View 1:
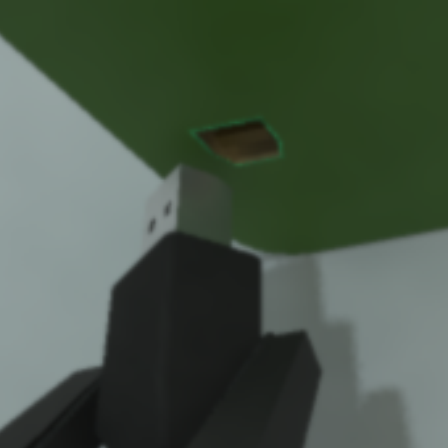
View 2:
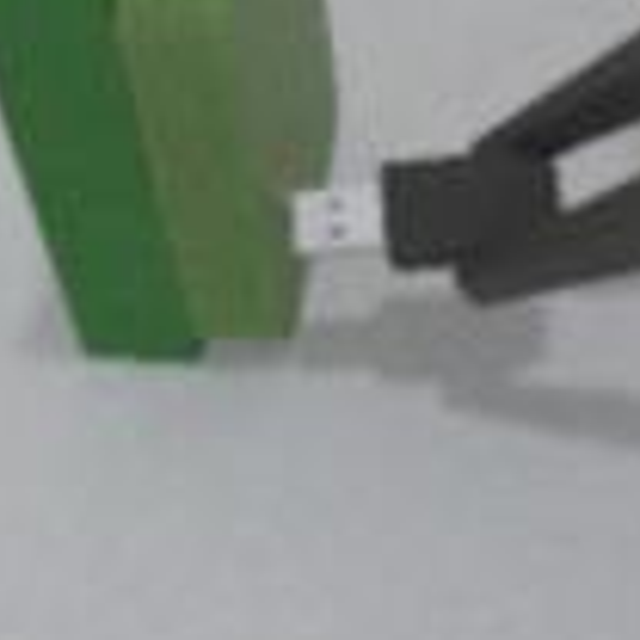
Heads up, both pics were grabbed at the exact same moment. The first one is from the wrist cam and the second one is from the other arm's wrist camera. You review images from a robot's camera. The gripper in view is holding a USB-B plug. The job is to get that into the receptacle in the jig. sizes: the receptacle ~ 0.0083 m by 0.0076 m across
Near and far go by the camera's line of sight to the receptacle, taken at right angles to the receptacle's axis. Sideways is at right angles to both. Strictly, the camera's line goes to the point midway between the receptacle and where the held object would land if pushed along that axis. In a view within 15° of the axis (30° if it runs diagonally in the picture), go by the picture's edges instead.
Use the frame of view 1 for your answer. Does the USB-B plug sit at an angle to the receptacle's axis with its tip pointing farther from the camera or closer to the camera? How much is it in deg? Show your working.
If it were straight, the USB-B plug would be seen about 58° from end-on
It's seen about 51° from end-on
Its back end leans 58 - 51 = 7° closer to the camera, so its tip points farther from the camera
Answer: 7 deg farther
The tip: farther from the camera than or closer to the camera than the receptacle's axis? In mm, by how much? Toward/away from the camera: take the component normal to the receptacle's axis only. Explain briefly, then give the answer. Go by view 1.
View 1: tip at (192, 190), receptacle at (242, 143)
View 2: tip at (297, 228), receptacle at (282, 168)
Let g be the gap along the axis, d the offset away from view 1's camera, and s the offset to the right in view 1
s ≈ -4.8 mm
In view 1 it looks 6.6 mm out along the axis: 0.82 g + 0.57 d + 0.01 s = 6.6
In view 2 it looks 8.0 mm across the axis (down is positive): 0.98 d - 0.2 s = 8.0
Solving: g = 3.1 mm, d = 7.2 mm
Answer: 7.2 mm farther
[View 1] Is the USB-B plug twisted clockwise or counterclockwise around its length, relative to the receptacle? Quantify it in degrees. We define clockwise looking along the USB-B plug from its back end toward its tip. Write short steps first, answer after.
Across its tip, its midline runs from (163, 180) to (220, 199)
Matched to the receptacle, that would run from (175, 173) to (208, 206)
So it's rolled about 31° counterclockwise
Answer: 31 deg counterclockwise
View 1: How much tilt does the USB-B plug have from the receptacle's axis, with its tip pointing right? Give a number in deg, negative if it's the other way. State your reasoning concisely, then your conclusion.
Tip at (192, 190)
30 mm back along its center line: (179, 415)
If it were straight, that would be at (151, 430)
The difference has a component of 25.6 px right
At about 10.68 px/mm, that's 25.6 / 10.68 = 2.4 mm
Its back end leans asin(2.4 / 30) = 5° that way, so its tip points left
Answer: -5
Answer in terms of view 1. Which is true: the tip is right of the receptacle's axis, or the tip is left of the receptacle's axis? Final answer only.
left
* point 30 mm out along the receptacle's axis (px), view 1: (210, 379)
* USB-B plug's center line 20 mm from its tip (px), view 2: (445, 213)
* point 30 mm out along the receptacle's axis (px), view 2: (501, 177)
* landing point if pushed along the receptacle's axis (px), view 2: (275, 227)
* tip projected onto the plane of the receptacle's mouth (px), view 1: (195, 169)
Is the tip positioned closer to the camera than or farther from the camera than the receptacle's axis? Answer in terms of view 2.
closer
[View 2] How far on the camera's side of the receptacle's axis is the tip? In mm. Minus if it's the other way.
3.1
